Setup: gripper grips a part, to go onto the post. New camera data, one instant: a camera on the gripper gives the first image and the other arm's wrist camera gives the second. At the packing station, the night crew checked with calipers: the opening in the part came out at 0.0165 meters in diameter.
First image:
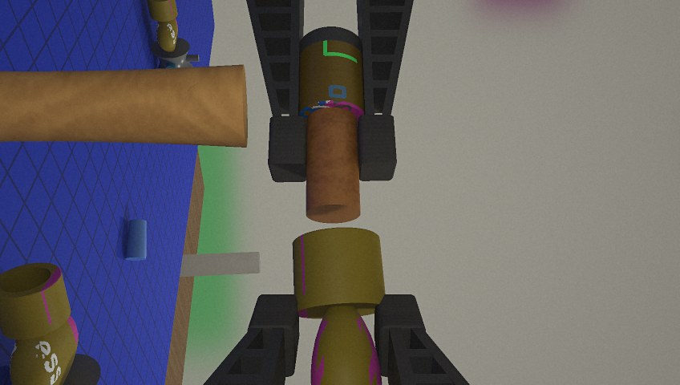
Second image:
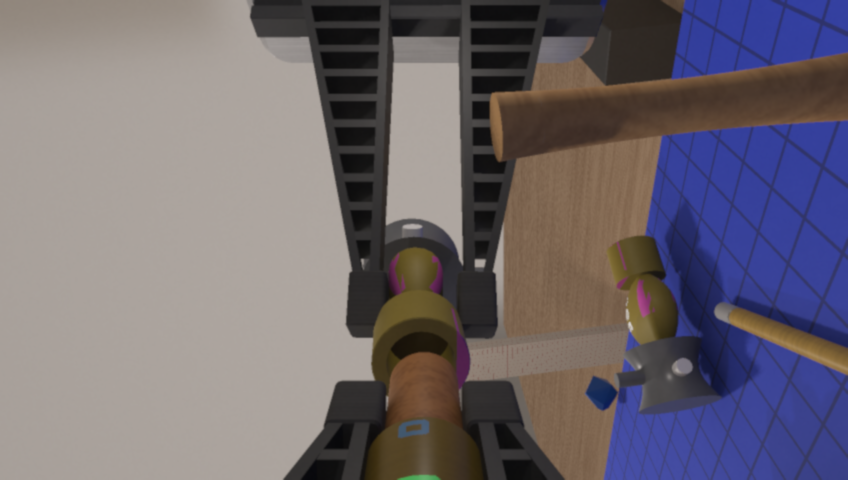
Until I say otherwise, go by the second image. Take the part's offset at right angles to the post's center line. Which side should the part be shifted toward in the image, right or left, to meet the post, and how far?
Right, 0.7 mm
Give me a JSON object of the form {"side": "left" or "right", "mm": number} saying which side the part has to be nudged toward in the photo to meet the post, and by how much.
{"side": "right", "mm": 0.7}
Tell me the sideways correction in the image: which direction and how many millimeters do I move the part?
Right, 0.7 mm
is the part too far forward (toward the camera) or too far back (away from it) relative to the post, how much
too far forward, 0.8 mm
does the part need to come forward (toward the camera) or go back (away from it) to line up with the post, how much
back, 0.8 mm
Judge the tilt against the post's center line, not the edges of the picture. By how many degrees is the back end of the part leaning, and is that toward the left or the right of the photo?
3°, toward the left.
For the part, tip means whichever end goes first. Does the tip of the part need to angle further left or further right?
Further left
